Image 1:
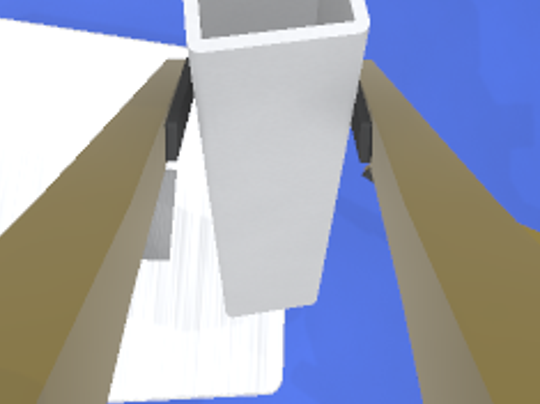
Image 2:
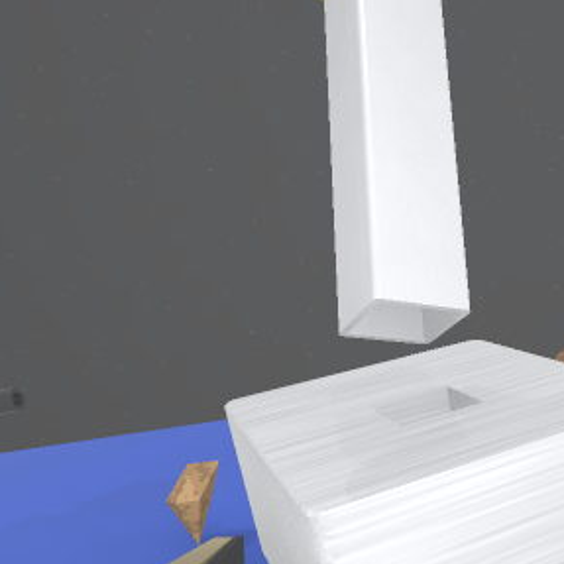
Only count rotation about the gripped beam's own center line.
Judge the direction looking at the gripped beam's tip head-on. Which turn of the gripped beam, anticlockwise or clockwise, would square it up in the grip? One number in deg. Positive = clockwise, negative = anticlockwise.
-8

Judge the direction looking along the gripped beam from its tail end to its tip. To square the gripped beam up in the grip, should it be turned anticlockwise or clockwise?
clockwise
